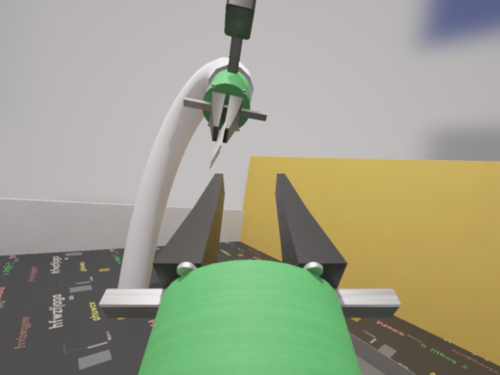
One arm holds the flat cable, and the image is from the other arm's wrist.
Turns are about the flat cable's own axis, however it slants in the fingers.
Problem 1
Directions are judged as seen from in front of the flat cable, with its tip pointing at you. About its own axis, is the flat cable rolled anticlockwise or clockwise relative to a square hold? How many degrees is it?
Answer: clockwise, 20°

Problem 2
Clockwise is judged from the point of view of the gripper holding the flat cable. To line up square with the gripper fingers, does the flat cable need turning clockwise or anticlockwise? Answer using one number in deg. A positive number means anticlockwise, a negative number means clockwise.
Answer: -20
